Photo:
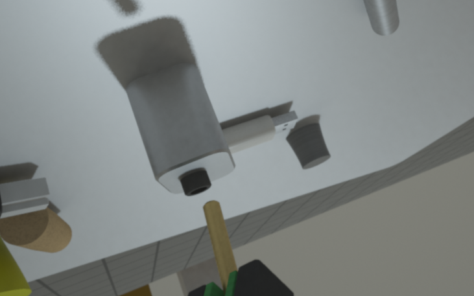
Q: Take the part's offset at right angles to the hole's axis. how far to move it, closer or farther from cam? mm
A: farther, 9.6 mm
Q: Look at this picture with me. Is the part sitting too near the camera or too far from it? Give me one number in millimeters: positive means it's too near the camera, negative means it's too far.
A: +9.6 mm
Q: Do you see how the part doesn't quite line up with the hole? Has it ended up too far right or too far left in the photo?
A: It's ended up too far right.
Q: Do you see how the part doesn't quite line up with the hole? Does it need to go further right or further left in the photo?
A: It needs to go further left.
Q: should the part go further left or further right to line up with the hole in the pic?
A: further left
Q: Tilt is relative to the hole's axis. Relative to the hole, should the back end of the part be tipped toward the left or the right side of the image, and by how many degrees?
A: Toward the right side, 5.2 degrees
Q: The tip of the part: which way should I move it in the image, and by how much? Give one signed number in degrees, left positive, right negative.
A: 5.2°
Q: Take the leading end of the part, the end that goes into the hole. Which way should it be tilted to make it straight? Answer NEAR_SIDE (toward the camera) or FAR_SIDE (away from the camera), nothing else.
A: NEAR_SIDE
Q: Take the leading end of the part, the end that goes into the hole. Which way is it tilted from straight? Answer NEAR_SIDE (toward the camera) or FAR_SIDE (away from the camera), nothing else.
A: FAR_SIDE
